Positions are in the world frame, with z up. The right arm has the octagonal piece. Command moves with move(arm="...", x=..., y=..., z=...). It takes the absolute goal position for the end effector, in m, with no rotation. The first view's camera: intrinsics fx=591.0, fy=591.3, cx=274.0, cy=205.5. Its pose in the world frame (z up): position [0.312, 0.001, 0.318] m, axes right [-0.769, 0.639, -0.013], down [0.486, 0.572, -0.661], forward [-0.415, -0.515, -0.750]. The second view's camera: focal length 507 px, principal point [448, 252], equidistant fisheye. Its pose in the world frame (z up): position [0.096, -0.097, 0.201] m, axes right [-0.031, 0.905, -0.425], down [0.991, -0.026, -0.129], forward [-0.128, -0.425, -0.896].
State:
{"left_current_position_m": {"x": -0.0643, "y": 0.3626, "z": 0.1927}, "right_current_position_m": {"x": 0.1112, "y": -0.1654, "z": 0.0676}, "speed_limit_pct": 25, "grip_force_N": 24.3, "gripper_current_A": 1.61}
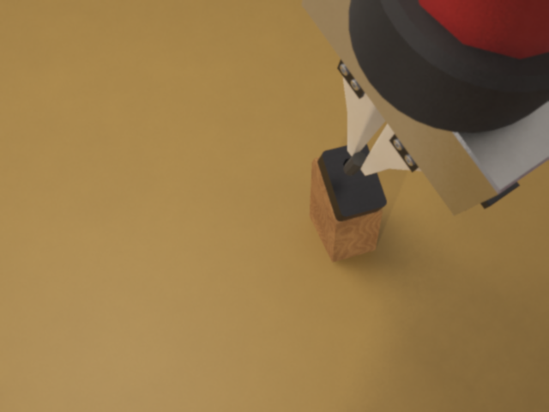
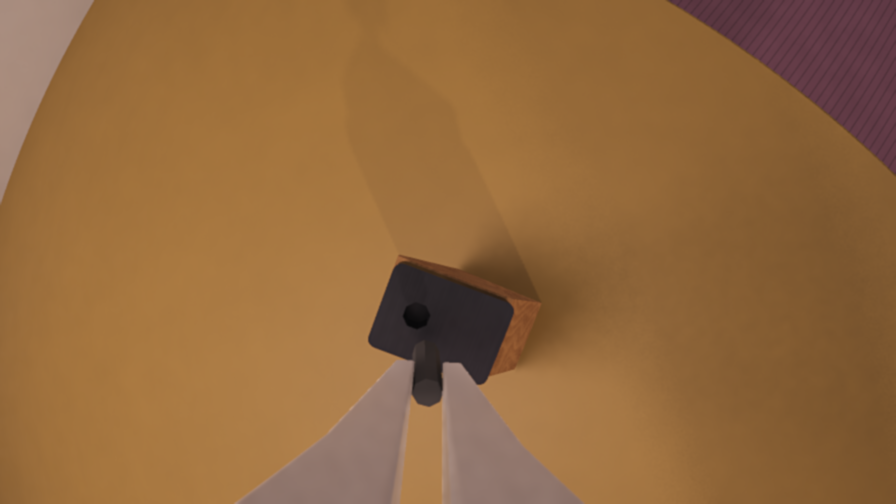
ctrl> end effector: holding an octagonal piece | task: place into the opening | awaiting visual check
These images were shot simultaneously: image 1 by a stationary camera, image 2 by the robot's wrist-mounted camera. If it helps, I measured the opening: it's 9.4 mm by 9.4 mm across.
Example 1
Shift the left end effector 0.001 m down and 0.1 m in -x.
move(arm="left", x=-0.1643, y=0.3626, z=0.1917)
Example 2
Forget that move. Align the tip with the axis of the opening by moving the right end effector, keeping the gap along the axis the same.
move(arm="right", x=0.1021, y=-0.1683, z=0.0708)
